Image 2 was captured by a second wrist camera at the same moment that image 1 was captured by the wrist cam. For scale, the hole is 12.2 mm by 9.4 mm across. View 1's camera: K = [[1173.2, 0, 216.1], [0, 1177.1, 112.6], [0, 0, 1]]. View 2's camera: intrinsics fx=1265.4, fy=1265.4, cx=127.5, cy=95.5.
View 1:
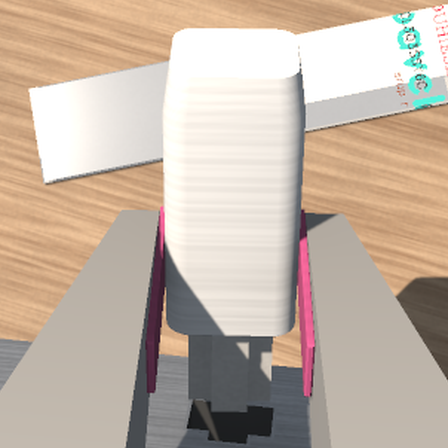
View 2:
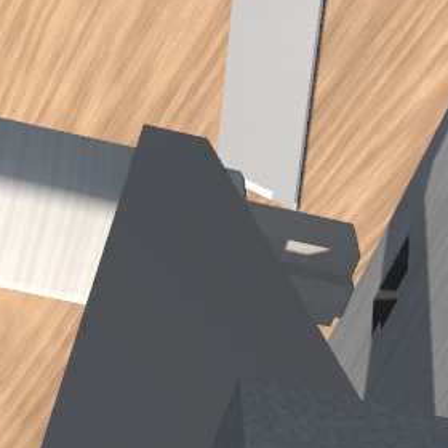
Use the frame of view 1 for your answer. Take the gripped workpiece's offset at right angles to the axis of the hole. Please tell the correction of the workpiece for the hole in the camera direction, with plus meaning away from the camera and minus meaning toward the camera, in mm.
+0.7 mm
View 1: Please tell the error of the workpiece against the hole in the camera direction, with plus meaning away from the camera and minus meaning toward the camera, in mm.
-0.7 mm
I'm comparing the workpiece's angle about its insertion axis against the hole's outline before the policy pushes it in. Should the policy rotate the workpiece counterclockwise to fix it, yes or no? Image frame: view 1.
No.
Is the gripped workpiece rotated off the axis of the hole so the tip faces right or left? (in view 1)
right
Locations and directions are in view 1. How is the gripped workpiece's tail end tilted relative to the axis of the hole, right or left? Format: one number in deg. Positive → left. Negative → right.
2
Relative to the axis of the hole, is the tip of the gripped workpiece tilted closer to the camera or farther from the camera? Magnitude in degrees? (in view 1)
9° farther
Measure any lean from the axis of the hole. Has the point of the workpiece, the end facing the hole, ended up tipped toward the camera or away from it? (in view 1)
Away from it
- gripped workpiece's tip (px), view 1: (229, 385)
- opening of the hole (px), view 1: (230, 418)
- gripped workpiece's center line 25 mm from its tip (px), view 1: (231, 245)
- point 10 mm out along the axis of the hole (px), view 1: (234, 359)
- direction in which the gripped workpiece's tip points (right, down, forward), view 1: [-0.01, 0.86, 0.50]
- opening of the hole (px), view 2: (390, 285)
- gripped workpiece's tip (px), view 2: (342, 275)
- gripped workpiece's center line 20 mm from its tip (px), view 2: (189, 242)
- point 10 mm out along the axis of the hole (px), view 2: (315, 259)
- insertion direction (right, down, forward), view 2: [0.95, 0.32, -0.02]
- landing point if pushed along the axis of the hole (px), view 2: (389, 291)
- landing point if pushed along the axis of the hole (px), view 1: (227, 420)
